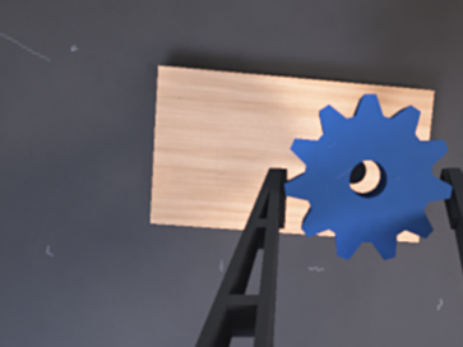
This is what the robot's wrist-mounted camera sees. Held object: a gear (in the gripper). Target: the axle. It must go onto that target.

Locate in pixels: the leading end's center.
x=362, y=175
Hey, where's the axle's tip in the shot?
x=353, y=170
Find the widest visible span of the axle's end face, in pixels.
27 px
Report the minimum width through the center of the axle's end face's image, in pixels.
26 px
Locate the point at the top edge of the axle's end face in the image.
x=353, y=157
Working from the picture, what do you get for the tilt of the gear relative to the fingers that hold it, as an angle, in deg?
39.7°
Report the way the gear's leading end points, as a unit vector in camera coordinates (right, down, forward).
[0.01, -0.12, 0.99]
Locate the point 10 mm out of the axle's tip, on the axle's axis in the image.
x=357, y=172
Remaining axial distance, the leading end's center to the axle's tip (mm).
Hard to tell from nearly end-on: roughly 0 to 11 mm. A look from the side would help.
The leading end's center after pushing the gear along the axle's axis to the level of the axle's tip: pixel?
x=360, y=174
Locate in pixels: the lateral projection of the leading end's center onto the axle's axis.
x=354, y=171
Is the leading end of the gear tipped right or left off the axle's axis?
Right
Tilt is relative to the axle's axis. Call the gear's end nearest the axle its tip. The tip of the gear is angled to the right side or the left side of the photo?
It is angled to the right side.
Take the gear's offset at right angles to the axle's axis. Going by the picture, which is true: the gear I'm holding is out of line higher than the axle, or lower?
lower
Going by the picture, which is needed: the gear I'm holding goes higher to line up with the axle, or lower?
higher
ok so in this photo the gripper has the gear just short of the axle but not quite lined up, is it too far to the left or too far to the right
too far to the right
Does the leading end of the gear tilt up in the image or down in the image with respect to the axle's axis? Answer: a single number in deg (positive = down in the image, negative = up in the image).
-0.5
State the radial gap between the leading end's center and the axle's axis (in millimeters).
2.9 mm
